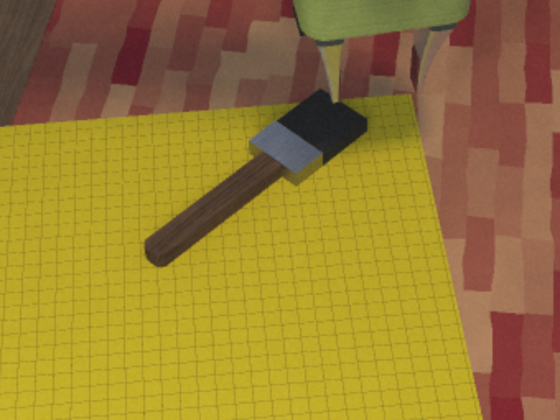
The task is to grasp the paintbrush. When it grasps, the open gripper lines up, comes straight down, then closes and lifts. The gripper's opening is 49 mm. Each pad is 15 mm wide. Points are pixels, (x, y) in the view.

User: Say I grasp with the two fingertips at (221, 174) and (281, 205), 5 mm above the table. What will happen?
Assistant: It's held firmly, and lifts cleanly.
